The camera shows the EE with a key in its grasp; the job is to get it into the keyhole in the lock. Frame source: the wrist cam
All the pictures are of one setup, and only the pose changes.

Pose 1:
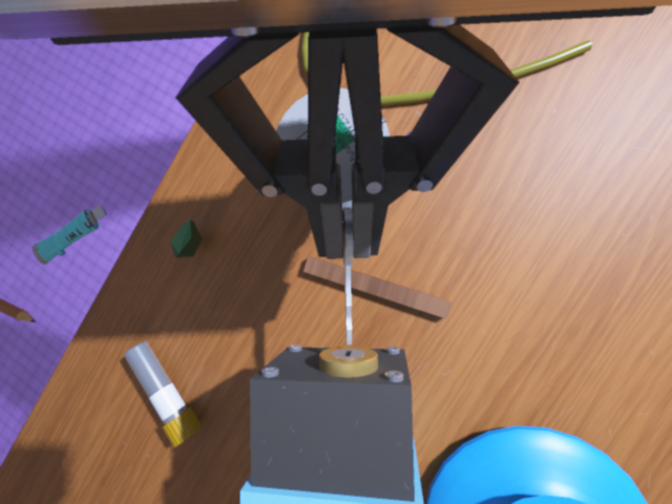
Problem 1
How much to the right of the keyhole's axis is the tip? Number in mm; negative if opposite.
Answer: 0
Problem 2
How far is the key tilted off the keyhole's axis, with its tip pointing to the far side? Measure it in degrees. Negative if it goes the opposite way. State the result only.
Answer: 0
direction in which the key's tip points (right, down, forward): [0.02, 1.00, -0.03]

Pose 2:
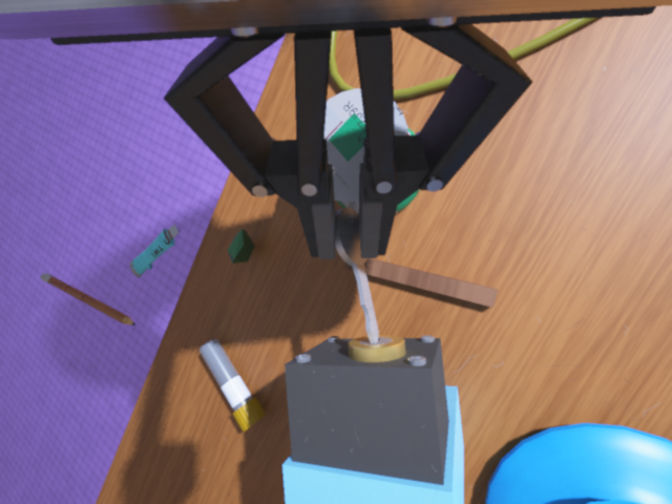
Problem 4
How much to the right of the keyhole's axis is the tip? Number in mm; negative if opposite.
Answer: -1
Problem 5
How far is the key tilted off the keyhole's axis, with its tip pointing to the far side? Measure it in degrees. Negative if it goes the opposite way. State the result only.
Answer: -1
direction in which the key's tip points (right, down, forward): [0.20, 0.97, -0.09]

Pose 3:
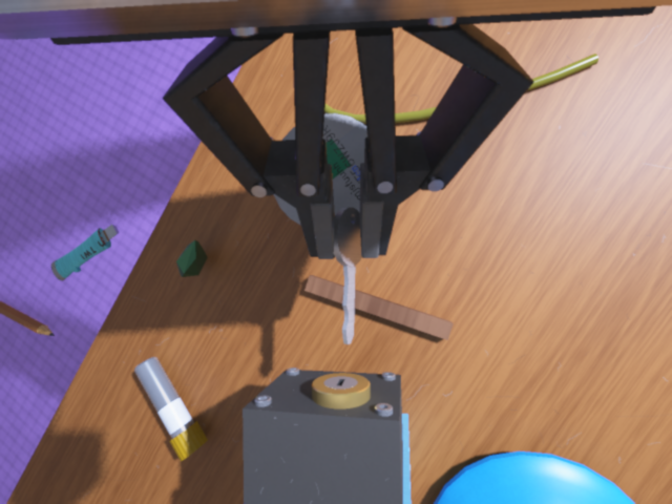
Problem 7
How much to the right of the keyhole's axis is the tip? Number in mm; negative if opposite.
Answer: 3
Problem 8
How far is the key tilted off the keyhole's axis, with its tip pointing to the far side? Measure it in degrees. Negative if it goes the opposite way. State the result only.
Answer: 1
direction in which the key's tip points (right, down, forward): [-0.02, 1.00, -0.03]

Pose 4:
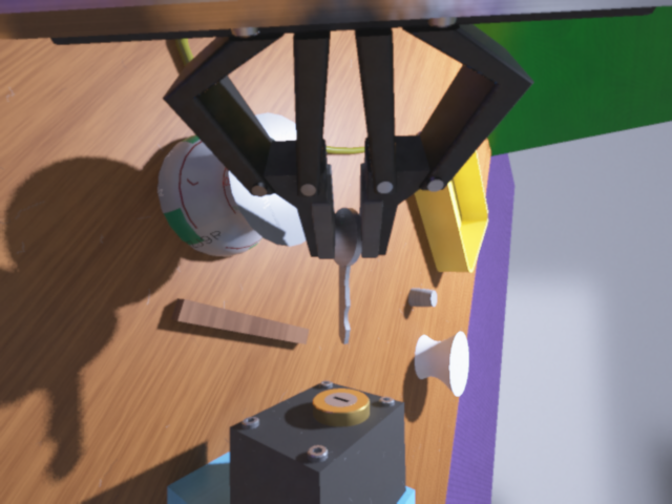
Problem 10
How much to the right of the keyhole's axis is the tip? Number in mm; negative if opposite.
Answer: 2
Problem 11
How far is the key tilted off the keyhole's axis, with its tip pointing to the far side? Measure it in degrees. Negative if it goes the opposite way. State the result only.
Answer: 1
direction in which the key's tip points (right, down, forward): [0.00, 1.00, -0.02]

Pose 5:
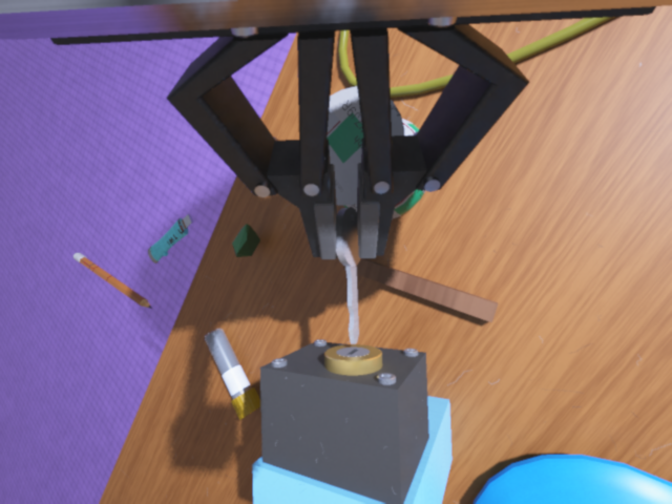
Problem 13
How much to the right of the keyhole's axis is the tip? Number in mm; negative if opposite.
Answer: 0
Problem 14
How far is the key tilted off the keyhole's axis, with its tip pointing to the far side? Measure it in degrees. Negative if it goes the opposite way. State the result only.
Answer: 1
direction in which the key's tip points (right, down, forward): [0.04, 1.00, -0.01]

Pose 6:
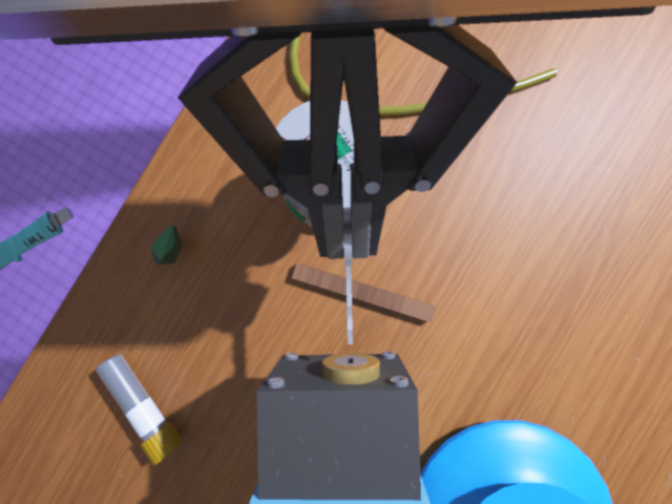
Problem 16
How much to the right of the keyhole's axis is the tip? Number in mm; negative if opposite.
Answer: 0
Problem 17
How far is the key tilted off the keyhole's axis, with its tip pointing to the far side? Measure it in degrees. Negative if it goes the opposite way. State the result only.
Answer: 0
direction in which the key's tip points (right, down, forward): [0.02, 1.00, -0.04]

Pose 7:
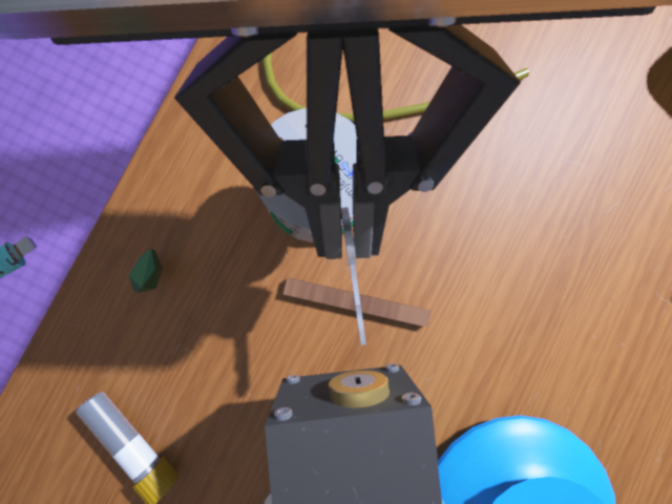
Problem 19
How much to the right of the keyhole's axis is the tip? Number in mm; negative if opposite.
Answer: 4
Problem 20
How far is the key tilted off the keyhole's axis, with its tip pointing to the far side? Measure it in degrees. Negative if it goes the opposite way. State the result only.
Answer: -5
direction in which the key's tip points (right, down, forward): [0.13, 0.98, -0.12]

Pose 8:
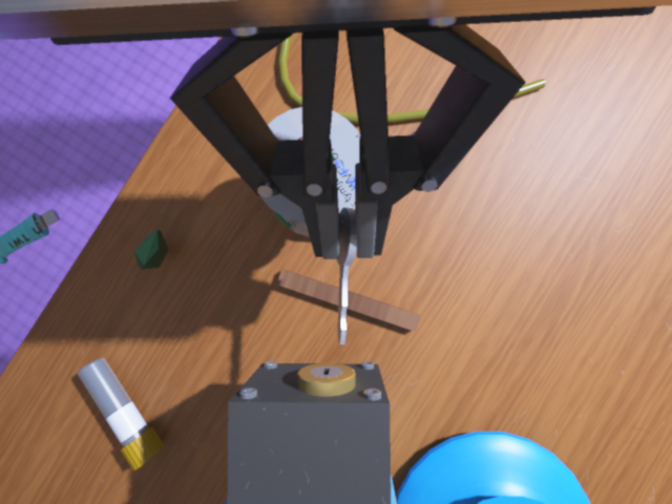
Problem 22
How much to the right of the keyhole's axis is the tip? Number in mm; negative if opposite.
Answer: 6
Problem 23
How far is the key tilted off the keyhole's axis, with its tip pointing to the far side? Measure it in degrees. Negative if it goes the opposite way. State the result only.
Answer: 0
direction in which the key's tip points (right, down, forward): [-0.04, 1.00, -0.04]
